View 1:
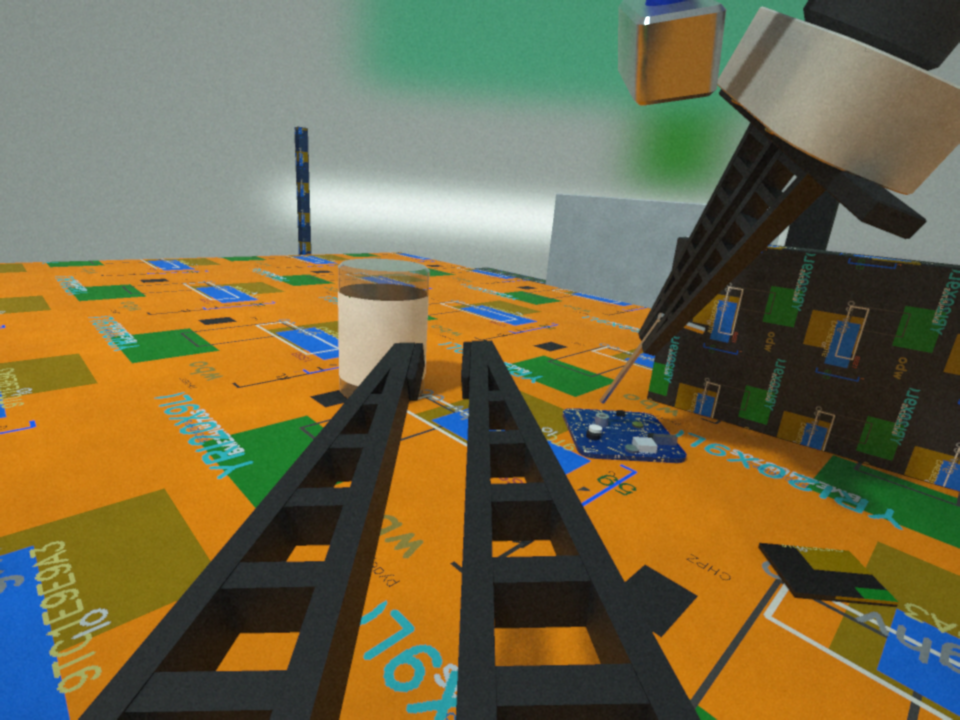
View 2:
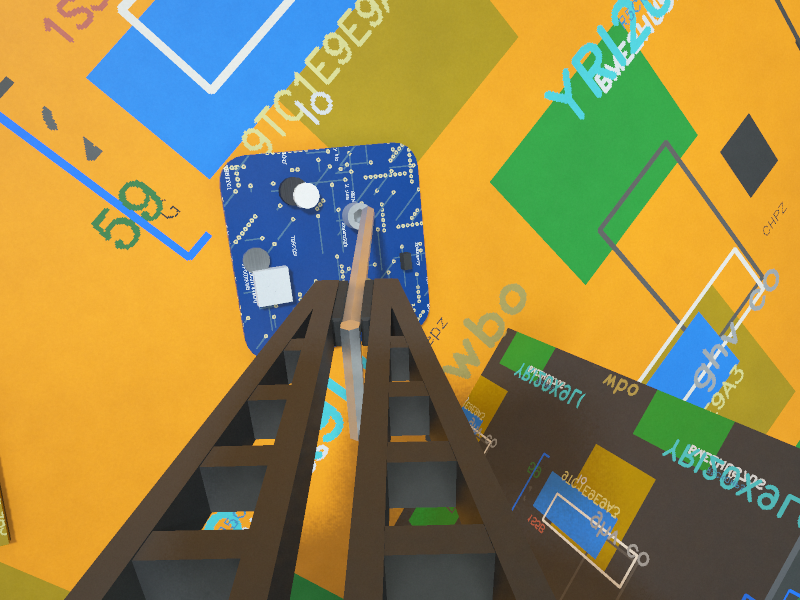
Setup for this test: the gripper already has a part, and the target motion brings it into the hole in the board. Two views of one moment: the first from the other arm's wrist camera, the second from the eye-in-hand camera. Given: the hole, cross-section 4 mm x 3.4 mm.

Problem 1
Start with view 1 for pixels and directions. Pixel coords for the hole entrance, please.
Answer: (602,415)

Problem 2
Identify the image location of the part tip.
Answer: (602,401)

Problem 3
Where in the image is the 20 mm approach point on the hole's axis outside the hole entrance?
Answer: (608,379)

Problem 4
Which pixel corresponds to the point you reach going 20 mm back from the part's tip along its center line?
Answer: (621,374)

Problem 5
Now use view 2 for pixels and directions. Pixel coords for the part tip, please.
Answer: (368,212)

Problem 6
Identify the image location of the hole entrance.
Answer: (360,216)

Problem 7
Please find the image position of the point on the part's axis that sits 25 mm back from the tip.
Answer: (362,252)

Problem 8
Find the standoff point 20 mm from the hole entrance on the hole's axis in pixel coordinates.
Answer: (388,221)

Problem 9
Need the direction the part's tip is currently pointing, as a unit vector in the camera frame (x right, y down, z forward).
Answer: [0.00, -0.47, 0.89]

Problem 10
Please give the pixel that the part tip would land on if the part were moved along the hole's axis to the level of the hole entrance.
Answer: (357,210)

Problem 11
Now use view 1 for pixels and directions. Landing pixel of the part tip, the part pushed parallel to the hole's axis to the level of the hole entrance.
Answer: (599,415)

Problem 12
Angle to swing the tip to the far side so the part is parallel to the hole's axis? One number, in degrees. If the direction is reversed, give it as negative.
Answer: -18

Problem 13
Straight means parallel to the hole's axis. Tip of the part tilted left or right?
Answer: Left

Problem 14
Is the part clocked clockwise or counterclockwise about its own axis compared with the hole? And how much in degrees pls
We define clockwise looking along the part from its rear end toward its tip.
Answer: 1° clockwise

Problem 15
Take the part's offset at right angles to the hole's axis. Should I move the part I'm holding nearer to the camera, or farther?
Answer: I should move it farther.

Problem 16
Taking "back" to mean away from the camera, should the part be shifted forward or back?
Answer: back

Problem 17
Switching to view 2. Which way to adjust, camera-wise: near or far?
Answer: Far.

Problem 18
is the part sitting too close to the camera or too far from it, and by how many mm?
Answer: too close to the camera, 0.9 mm
